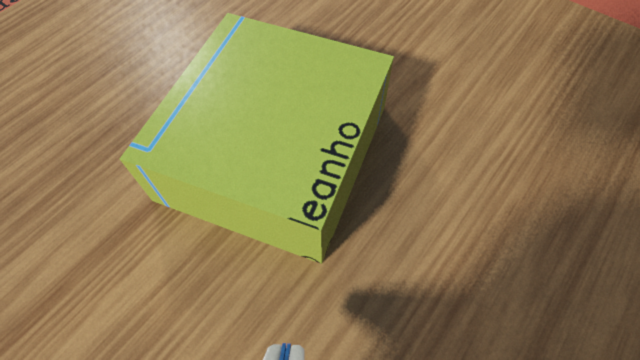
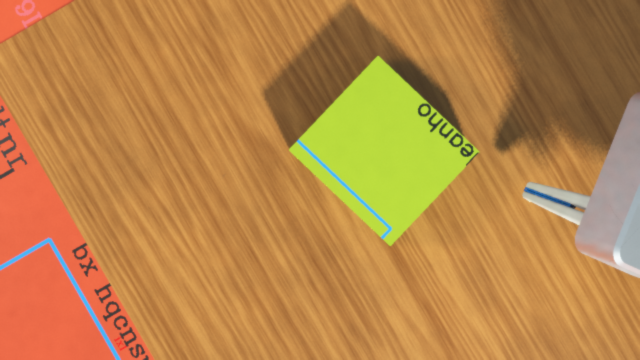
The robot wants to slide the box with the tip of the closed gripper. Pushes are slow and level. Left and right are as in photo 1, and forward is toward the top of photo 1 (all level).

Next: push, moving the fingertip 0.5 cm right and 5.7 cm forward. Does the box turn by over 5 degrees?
Yes

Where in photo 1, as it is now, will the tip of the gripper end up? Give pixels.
(310, 154)

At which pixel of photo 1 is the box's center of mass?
(271, 129)

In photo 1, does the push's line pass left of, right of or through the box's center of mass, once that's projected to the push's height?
Right of it

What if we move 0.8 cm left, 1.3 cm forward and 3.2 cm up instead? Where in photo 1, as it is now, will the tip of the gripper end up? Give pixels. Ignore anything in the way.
(234, 253)
